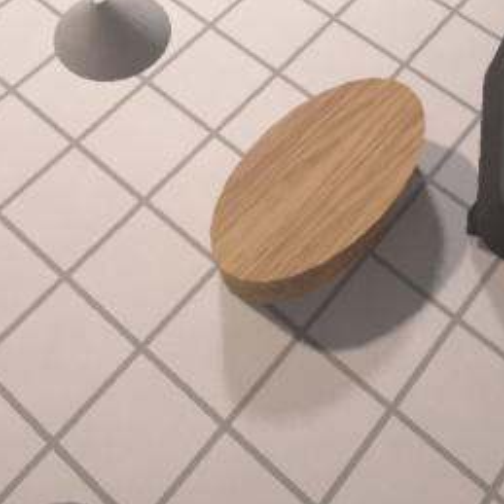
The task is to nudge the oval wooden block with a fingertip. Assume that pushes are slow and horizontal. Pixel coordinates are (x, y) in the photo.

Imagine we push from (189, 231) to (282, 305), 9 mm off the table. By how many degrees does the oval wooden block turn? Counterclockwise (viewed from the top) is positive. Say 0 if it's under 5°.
35
